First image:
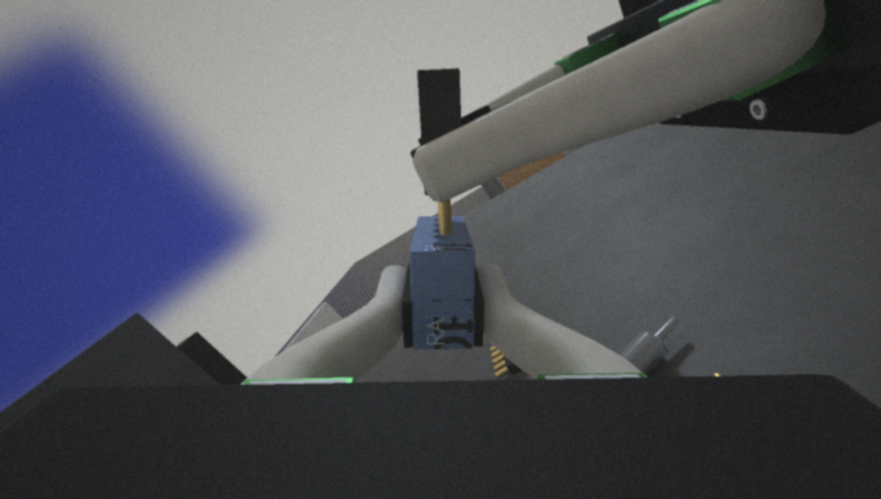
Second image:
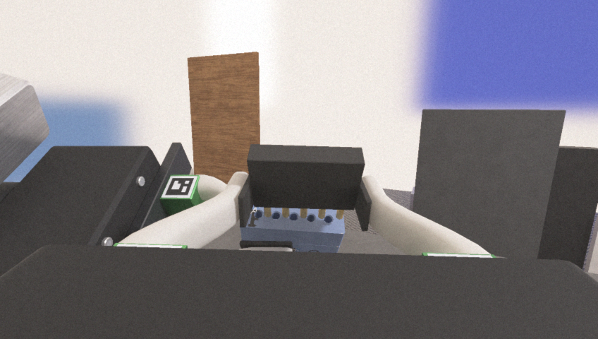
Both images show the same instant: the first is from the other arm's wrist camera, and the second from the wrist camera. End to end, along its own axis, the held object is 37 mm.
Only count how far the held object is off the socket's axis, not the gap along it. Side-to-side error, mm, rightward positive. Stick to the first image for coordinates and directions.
0.9 mm

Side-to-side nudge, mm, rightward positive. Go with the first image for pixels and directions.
-0.9 mm

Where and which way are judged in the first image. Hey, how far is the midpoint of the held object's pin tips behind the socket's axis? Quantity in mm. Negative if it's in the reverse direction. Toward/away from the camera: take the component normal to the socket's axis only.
4.5

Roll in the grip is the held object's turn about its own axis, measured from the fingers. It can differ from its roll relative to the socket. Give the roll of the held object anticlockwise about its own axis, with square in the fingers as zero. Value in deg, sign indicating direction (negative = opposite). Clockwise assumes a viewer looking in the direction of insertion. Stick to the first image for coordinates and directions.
0

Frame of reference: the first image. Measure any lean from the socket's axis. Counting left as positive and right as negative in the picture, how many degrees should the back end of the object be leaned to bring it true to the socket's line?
-2°

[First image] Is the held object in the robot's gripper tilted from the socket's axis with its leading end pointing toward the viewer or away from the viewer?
away

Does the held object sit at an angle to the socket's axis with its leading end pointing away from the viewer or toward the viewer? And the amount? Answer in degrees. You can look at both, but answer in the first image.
4° away
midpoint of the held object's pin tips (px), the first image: x=444, y=217
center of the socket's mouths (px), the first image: x=441, y=230
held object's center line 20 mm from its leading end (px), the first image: x=441, y=144
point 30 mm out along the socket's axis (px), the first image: x=440, y=115
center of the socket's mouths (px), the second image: x=293, y=216
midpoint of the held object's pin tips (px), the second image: x=303, y=215
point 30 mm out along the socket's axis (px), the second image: x=298, y=171
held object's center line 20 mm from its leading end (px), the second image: x=304, y=185
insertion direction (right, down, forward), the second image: [-0.09, 0.67, 0.74]
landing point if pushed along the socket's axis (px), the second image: x=303, y=218
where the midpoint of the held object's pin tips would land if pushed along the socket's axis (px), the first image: x=444, y=227
